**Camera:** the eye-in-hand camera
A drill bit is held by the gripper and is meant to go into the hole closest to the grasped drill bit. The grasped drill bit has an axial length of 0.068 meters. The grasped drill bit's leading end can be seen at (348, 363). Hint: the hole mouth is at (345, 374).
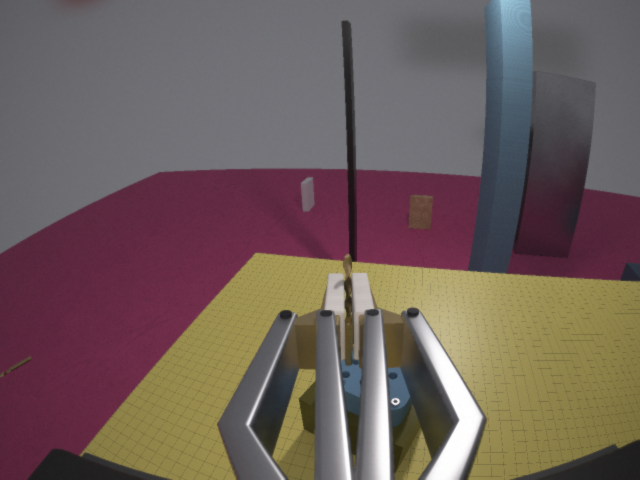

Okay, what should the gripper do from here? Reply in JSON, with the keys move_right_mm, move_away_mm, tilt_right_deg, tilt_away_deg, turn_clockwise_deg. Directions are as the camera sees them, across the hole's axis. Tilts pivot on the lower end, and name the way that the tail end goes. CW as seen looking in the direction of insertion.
{"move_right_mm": -1.8, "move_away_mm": -2.0, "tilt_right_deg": 0, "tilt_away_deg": -3, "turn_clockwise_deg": 0}
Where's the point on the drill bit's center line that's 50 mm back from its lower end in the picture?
(347, 289)
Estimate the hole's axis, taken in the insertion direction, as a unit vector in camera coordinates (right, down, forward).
[0.05, 0.90, 0.43]
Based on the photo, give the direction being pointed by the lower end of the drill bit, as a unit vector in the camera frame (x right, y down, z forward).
[0.05, 0.92, 0.39]
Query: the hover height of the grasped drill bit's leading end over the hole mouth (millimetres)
7.1 mm
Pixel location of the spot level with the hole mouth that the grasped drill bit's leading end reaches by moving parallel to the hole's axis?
(348, 371)
